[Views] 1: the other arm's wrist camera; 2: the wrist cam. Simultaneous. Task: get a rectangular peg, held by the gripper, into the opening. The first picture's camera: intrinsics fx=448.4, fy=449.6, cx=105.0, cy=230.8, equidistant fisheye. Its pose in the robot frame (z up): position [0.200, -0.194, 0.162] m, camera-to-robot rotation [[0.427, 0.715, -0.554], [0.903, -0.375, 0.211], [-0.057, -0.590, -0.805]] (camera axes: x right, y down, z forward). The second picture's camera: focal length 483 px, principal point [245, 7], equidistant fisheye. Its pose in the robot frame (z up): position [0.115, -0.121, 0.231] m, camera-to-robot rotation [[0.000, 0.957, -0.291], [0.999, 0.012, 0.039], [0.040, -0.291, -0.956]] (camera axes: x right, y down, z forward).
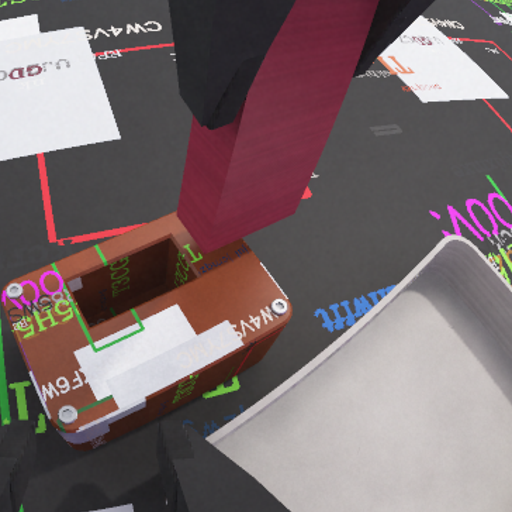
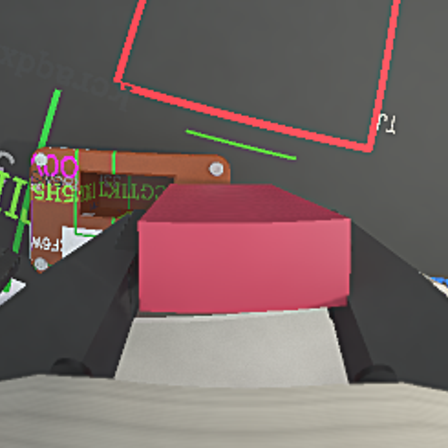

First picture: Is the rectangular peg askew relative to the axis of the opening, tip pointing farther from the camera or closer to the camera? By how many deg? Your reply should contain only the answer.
closer, 2°
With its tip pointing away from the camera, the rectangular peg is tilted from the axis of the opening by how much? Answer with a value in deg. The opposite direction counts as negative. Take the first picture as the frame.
-2
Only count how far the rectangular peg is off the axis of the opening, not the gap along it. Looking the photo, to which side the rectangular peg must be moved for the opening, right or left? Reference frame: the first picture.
Left
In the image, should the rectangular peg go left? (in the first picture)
Yes
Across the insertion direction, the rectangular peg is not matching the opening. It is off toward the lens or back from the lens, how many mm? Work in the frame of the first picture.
Back from the lens, 23.0 mm.
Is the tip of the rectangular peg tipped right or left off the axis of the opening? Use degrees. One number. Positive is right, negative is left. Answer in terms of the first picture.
-2
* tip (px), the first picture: [237, 214]
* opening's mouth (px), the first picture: [132, 278]
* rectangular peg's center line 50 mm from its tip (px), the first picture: [277, 85]
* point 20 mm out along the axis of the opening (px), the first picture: [131, 243]
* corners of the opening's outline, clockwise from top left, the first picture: [66, 281], [170, 235], [197, 276], [89, 326]
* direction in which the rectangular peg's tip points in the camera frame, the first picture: [0.01, 0.61, 0.79]
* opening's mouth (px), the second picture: [125, 197]
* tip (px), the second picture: [220, 206]
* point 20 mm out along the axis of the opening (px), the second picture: [114, 202]
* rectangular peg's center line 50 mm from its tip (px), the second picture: [229, 228]
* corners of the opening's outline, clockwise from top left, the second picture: [79, 171], [173, 177], [173, 221], [79, 215]
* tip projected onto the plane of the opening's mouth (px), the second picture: [221, 203]
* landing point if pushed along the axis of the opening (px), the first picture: [231, 236]
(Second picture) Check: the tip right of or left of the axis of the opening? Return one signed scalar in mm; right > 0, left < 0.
+38.2
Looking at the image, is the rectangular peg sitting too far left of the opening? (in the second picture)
No
